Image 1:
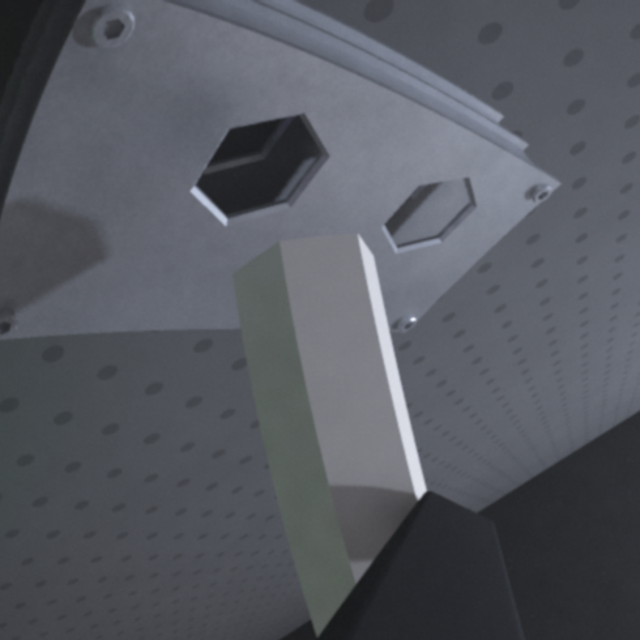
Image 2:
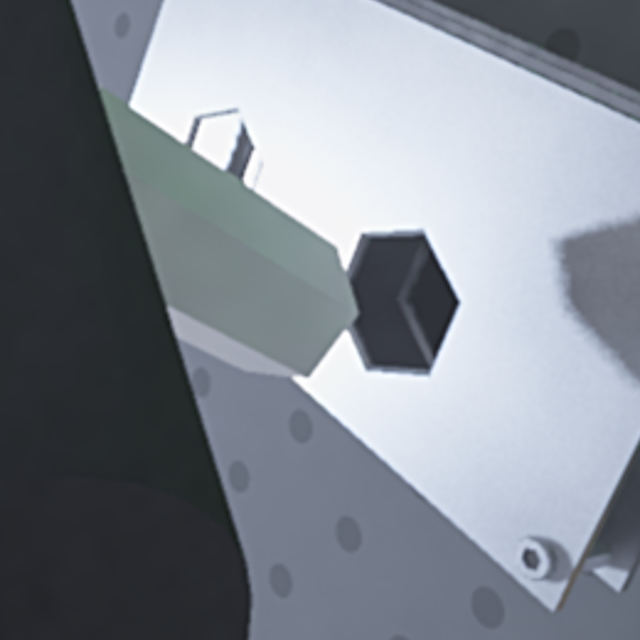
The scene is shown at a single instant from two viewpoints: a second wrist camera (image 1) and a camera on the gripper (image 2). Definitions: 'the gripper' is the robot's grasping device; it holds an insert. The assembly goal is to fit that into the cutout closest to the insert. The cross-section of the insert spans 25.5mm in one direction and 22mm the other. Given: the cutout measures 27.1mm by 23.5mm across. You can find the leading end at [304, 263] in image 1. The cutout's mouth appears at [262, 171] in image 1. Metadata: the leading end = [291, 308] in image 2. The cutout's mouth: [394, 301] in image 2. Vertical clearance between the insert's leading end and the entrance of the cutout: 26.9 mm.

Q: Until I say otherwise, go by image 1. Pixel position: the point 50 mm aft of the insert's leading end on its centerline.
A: [369, 549]
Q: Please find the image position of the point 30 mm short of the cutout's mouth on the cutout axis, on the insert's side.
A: [318, 276]
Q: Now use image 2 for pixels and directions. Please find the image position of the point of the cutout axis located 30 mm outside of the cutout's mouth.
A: [271, 303]
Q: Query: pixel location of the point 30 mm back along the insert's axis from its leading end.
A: [178, 243]
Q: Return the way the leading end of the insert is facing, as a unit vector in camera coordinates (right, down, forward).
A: [0.64, 0.43, 0.64]
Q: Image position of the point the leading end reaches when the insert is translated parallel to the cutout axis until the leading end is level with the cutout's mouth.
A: [400, 306]
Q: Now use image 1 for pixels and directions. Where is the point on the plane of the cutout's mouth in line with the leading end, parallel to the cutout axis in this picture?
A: [255, 170]
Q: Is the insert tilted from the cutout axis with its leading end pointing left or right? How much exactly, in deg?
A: right, 17°
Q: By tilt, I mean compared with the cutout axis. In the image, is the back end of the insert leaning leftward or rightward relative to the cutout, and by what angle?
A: Leftward, 17°
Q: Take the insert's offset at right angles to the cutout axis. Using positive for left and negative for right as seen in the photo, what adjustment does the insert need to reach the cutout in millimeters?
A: -1 mm
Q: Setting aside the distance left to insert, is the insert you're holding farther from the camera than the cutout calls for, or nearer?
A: Nearer
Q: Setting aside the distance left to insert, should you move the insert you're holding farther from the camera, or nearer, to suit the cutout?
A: Farther
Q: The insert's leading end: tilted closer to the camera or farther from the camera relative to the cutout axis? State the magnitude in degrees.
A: closer, 14°
